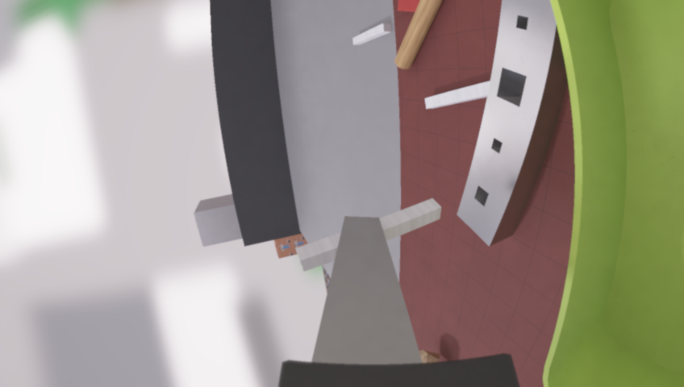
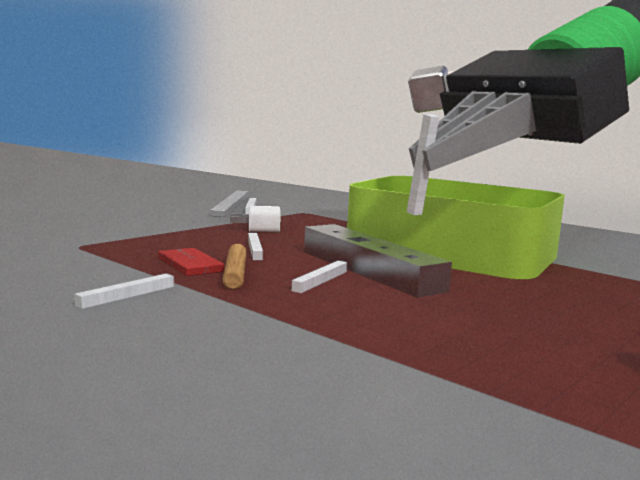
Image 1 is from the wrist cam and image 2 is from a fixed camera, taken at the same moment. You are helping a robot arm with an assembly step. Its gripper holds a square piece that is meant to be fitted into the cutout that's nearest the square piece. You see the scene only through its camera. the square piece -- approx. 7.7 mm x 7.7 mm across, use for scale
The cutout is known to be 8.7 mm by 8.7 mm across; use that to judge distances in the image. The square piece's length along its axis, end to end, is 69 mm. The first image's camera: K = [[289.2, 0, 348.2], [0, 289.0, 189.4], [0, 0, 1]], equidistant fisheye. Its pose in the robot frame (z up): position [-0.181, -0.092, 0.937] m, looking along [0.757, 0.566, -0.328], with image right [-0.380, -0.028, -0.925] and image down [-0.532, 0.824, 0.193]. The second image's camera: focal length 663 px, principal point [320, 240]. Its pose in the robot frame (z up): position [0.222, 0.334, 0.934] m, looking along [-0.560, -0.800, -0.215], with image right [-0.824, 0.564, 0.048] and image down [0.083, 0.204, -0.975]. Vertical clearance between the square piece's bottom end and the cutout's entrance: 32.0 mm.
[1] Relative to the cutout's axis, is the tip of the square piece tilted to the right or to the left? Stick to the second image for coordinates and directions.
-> left
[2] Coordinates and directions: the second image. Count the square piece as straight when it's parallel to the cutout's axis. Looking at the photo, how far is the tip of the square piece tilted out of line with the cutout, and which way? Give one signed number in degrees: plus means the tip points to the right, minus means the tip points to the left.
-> -5°
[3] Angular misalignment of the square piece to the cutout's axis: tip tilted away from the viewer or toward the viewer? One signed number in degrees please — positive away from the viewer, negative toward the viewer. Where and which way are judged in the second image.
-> +6
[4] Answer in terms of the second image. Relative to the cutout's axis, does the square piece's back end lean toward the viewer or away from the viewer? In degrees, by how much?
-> toward, 6 degrees
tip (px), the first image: [436, 208]
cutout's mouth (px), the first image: [481, 195]
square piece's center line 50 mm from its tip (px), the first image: [341, 245]
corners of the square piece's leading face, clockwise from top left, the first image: [432, 198], [441, 207], [439, 218], [431, 209]
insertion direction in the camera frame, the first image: [0.92, -0.19, 0.33]
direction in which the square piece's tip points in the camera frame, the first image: [0.92, -0.30, 0.24]
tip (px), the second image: [414, 213]
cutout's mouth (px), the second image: [411, 256]
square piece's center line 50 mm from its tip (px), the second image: [426, 143]
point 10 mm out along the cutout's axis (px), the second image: [412, 243]
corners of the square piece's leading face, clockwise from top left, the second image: [406, 211], [414, 211], [421, 214], [413, 215]
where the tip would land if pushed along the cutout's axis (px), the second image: [410, 256]
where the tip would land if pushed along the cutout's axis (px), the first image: [480, 195]
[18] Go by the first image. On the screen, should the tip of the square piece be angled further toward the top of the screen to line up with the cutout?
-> No
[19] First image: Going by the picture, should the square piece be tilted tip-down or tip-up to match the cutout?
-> tip-down
